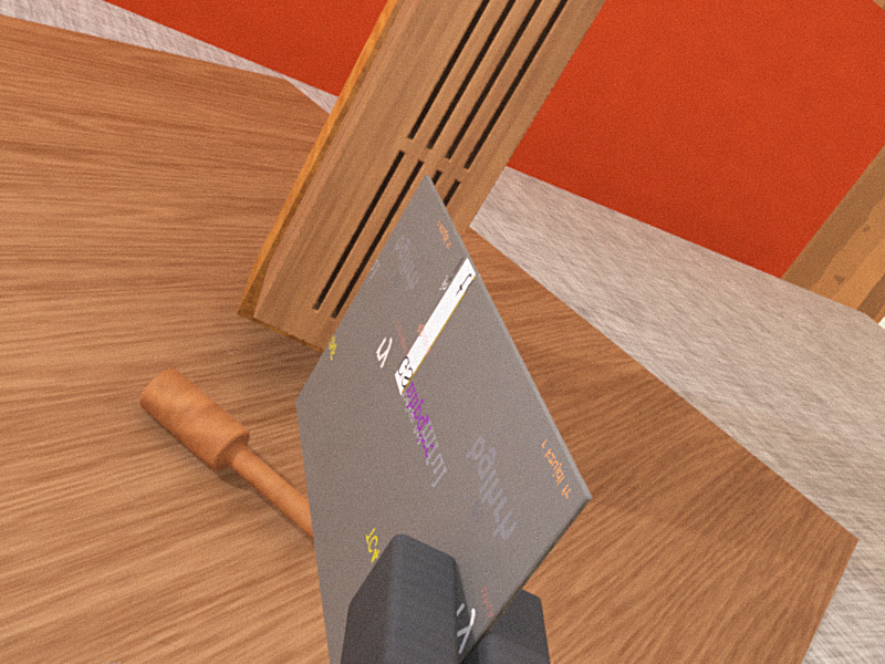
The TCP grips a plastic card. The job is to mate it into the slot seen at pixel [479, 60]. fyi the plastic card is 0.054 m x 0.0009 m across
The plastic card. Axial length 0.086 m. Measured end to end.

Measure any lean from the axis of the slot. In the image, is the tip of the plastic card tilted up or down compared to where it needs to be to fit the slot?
up

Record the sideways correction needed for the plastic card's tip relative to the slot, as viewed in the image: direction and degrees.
Right, 9°

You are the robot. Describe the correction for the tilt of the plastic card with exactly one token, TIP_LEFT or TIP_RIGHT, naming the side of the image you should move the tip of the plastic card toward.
TIP_RIGHT

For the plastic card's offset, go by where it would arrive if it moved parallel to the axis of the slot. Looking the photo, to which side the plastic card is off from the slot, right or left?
Left

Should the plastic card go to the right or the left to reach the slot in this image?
The right

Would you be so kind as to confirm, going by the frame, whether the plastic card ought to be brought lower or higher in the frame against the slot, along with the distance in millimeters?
Higher, 26.7 mm
